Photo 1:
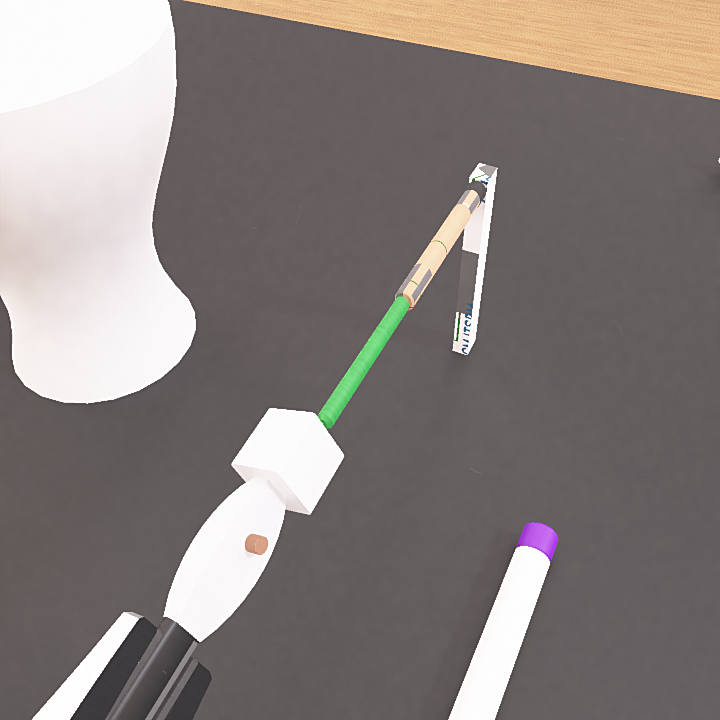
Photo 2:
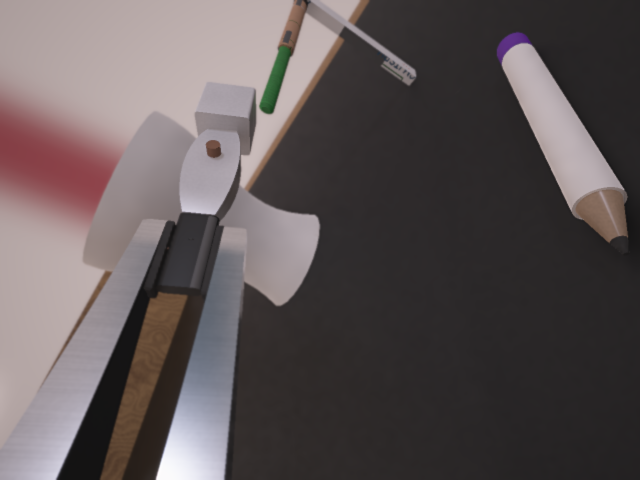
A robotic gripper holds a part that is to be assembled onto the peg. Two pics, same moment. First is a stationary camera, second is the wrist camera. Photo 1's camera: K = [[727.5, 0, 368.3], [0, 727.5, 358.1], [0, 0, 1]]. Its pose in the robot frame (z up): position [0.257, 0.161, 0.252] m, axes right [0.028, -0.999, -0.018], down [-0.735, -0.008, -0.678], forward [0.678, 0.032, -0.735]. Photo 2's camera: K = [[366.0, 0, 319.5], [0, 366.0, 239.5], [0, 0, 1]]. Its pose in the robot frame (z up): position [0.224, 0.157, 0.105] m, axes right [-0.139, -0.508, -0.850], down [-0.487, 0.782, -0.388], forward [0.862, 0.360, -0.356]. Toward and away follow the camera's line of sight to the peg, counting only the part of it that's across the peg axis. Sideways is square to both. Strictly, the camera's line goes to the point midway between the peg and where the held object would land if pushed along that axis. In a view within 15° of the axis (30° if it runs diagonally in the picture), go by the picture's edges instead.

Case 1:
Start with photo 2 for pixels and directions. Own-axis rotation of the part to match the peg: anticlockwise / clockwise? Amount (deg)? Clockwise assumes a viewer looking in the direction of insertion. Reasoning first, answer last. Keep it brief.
Across its leading end, its midline runs from [208, 101] to [256, 107]
Matched to the peg, that would run from [209, 92] to [254, 115]
So it's rolled about 24° anticlockwise
So: clockwise, 24 degrees
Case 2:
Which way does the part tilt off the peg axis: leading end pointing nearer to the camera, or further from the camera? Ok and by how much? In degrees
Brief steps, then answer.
If it were straight, the part would be seen about 34° from end-on
It's seen about 35° from end-on
Its rear end leans 35 - 34 = 1° further from the camera, so its leading end points nearer to the camera
So: nearer, 1 degree
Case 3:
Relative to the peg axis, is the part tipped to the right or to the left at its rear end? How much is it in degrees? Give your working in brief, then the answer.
Leading end at [232, 104]
50 mm back along its center line: [203, 205]
If it were straight, that would be at [190, 199]
The difference has a component of 14.5 px to the right
At about 3.75 px/mm, that's 14.5 / 3.75 = 3.9 mm
Its rear end leans asin(3.9 / 50) = 4° that way, so its leading end points to the left
So: right, 4 degrees
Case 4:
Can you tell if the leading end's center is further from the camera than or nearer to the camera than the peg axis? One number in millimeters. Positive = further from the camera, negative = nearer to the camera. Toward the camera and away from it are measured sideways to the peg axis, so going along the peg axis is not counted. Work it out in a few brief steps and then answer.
Photo 2: leading end at [232, 104], peg at [266, 110]
Photo 1: leading end at [307, 432], peg at [322, 424]
Let g be the gap along the axis, d the offset away from photo 2's camera, and s the offset to the right in photo 2
s ≈ -12.3 mm
In photo 2 it looks 2.5 mm out along the axis: 0.55 g + 0.83 d + 0.06 s = 2.5
In photo 1 it looks 3.9 mm out along the axis: 0.86 g + 0.24 d + 0.45 s = 3.9
Solving: g = 12.1 mm, d = -4.1 mm
So: -4.1
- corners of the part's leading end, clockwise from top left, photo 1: [268, 407], [314, 412], [346, 456], [300, 450]
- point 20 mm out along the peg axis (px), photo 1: [286, 479]
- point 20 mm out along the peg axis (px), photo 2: [256, 139]
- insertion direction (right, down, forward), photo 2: [0.08, -0.77, 0.64]
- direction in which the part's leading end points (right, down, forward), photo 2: [0.02, -0.80, 0.60]
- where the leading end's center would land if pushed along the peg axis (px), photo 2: [239, 87]
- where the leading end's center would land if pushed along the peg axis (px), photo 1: [329, 398]
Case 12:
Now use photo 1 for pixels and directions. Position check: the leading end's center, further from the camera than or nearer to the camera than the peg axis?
nearer
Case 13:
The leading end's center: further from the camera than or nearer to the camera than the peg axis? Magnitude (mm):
nearer, 12.8 mm
